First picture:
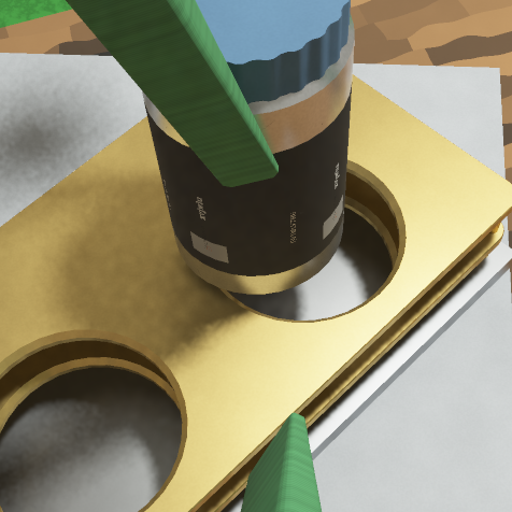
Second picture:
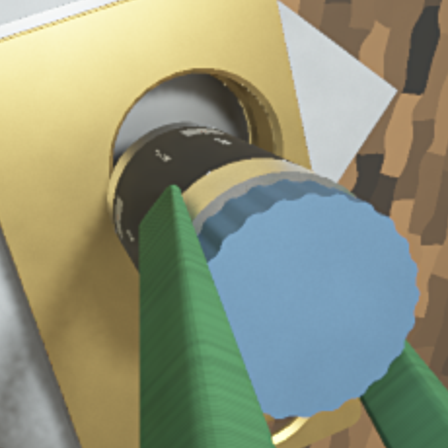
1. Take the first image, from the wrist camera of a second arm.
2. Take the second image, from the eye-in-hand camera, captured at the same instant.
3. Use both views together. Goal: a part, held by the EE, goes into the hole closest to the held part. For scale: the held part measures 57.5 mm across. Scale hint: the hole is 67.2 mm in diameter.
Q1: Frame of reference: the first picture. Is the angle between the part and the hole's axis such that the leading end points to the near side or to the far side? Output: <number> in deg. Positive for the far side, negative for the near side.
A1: -3.2
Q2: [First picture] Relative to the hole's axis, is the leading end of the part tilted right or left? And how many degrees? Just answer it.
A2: right, 0.7 degrees
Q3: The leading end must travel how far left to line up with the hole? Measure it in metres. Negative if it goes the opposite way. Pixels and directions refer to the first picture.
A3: -0.0148
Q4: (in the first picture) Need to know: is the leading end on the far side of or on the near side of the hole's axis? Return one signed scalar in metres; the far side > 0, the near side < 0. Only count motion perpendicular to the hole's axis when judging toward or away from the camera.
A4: 0.0011
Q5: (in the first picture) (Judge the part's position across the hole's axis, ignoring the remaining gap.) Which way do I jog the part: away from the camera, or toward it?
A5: toward
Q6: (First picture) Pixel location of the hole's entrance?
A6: (302,232)
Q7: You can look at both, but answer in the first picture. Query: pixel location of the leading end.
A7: (258,228)
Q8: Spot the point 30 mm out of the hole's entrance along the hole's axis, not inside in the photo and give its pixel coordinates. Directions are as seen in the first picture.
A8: (302,175)
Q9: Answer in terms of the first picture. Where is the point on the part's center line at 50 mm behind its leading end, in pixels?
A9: (249,117)
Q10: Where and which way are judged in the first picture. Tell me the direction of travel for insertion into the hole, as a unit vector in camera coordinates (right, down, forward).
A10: [0.04, 0.41, 0.91]
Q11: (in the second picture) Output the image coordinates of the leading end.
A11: (180,195)
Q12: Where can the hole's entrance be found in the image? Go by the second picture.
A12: (198,160)
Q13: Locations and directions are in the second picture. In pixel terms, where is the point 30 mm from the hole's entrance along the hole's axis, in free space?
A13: (234,182)
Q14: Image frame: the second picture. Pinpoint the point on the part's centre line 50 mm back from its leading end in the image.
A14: (233,242)
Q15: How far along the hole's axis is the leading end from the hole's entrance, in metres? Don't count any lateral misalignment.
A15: 0.0017 m
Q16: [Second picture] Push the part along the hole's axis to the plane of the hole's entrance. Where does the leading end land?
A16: (178,193)
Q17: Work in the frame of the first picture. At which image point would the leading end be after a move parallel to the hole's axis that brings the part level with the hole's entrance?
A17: (259,231)
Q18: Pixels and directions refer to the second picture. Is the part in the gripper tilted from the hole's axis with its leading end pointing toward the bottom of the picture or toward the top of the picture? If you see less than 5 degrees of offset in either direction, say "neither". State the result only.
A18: neither
